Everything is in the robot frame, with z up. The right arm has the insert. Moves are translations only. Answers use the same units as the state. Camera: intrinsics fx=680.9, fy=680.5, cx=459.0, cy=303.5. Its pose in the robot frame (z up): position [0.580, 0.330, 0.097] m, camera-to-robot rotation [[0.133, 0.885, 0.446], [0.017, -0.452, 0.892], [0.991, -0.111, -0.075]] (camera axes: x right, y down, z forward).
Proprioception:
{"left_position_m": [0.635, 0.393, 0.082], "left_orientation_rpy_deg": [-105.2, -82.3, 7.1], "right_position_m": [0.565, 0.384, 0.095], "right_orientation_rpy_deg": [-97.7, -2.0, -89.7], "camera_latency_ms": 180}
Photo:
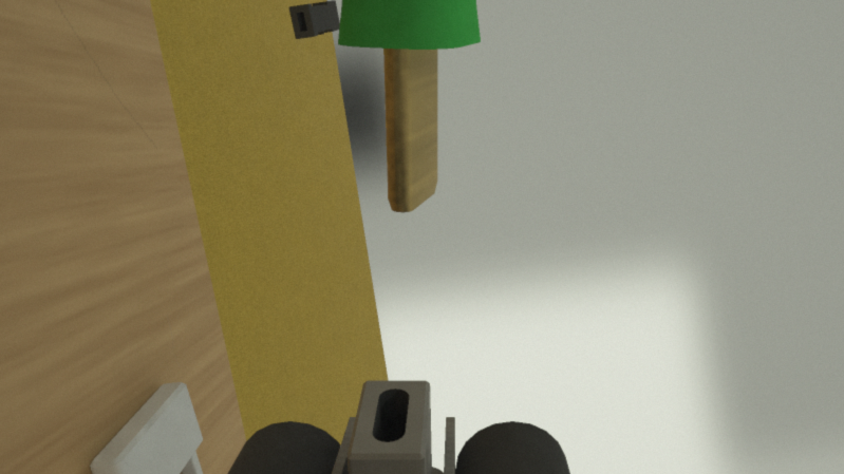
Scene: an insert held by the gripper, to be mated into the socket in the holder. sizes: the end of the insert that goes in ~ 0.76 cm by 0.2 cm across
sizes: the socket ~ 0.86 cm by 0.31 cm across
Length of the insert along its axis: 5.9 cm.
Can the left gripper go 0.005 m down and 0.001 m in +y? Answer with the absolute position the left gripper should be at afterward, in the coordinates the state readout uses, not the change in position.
[0.635, 0.394, 0.077]

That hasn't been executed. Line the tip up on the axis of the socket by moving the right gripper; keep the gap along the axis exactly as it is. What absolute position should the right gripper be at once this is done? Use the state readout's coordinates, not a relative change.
[0.565, 0.385, 0.092]
